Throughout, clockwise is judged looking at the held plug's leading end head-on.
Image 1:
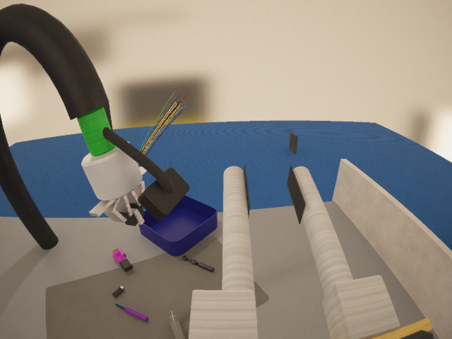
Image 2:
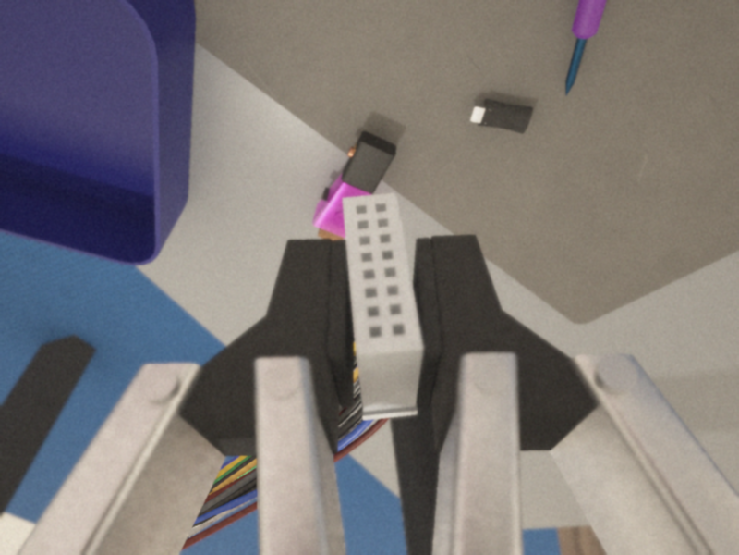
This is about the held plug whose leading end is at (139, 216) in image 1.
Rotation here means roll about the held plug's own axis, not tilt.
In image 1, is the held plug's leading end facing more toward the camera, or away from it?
Toward

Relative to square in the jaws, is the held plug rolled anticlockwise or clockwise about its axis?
Anticlockwise

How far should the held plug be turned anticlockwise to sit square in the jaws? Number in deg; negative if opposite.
-5.0

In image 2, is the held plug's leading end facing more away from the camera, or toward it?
Toward
